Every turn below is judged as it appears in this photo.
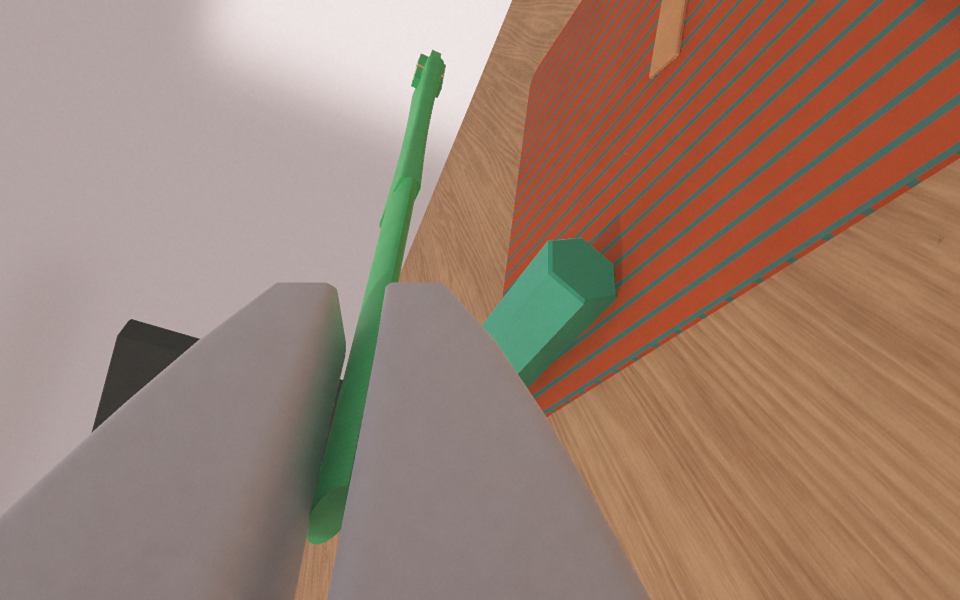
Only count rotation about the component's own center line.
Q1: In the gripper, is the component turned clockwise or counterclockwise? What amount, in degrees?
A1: 25 degrees clockwise
